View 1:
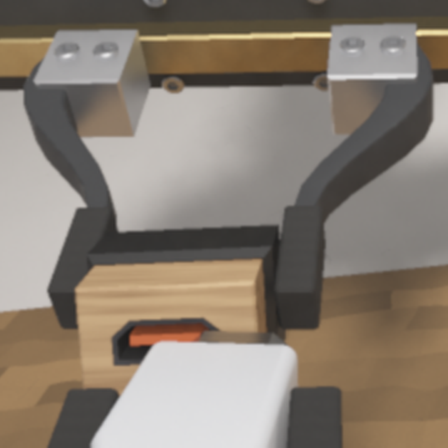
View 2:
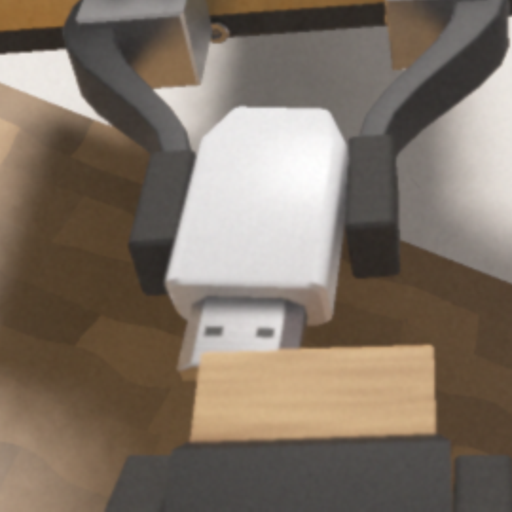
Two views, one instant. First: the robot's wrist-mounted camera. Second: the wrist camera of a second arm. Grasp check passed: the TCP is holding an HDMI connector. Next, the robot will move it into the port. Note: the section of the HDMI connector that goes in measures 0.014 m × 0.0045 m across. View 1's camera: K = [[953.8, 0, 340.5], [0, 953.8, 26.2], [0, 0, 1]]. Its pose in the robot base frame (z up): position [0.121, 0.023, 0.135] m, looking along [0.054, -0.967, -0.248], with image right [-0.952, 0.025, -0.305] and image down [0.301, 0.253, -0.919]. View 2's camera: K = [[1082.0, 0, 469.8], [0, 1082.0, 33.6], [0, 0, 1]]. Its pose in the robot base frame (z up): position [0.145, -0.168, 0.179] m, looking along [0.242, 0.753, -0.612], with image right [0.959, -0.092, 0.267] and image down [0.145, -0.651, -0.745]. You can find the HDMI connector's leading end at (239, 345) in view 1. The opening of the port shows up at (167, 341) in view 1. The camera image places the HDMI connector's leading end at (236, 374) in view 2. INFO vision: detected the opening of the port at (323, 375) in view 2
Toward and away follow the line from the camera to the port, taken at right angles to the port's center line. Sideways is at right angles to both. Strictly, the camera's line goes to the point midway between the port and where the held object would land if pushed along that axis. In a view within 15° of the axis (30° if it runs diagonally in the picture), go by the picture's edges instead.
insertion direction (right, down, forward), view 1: [0.03, -0.09, 1.00]
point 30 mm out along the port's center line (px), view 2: (333, 159)
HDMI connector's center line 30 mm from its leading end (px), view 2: (276, 165)
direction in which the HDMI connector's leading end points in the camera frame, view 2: [-0.04, 0.74, -0.67]
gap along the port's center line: 0.8 mm
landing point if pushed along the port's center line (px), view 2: (235, 381)
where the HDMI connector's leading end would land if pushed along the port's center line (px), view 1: (240, 343)
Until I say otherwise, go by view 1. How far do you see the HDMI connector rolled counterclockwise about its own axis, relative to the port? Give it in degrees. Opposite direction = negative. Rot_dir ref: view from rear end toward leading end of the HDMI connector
-1.9
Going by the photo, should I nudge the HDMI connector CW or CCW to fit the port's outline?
Nudge it 1.9° CCW.
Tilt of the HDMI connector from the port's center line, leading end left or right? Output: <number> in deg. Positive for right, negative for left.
3.0
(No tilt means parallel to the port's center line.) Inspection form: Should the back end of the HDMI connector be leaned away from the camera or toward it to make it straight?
The back end should be leaned 4.6° toward the camera.
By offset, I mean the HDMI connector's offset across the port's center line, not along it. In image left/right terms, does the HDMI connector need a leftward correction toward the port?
Yes
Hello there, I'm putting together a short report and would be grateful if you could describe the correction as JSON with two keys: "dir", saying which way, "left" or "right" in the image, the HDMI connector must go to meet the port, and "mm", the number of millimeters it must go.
{"dir": "left", "mm": 9.6}
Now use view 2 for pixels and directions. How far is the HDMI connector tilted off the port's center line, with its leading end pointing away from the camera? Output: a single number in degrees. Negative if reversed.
-2.2
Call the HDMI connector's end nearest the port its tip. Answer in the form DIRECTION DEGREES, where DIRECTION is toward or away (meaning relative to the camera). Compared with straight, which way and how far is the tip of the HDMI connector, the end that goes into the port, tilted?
toward 2.2
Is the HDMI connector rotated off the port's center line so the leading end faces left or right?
left
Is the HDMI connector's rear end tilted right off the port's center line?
yes
